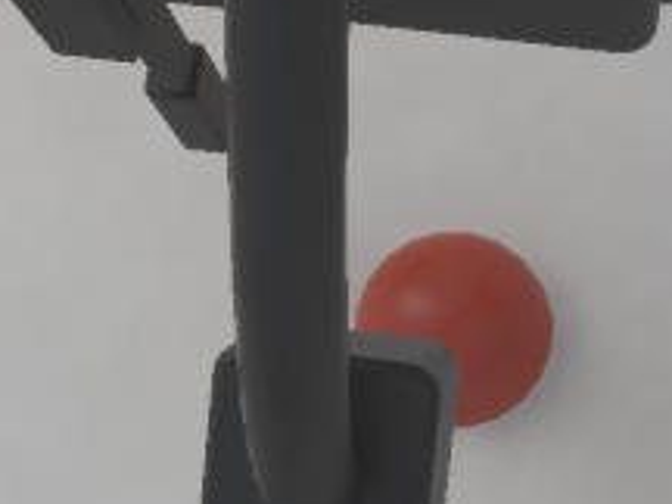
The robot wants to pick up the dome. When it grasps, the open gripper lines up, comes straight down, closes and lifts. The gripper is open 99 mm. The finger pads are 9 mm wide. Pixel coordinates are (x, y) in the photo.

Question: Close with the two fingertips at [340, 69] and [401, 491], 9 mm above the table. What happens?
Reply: It slips out as the fingers close.
